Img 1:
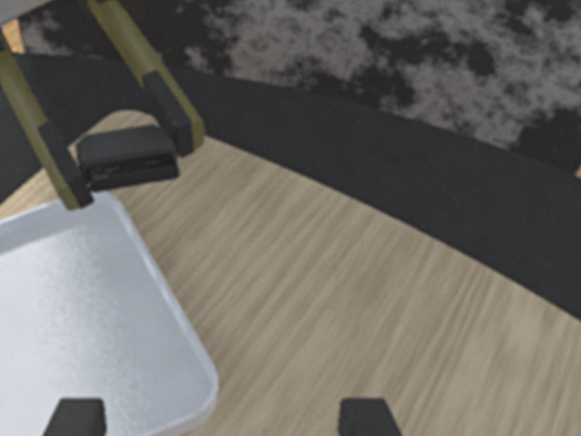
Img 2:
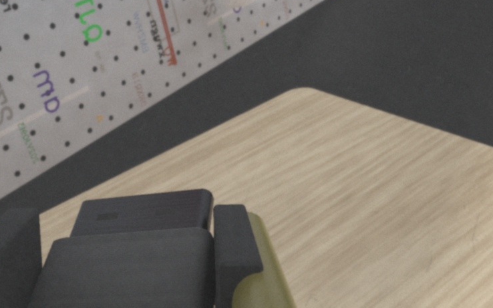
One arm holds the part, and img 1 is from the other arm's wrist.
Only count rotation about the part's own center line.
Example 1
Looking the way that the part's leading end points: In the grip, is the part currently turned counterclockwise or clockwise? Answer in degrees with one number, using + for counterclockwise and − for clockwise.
16
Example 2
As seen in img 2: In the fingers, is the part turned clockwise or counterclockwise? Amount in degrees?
counterclockwise, 16°
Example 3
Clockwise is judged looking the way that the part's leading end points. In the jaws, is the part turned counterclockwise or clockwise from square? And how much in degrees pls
counterclockwise, 16°
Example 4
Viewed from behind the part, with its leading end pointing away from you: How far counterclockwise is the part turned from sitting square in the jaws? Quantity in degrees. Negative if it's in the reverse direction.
16
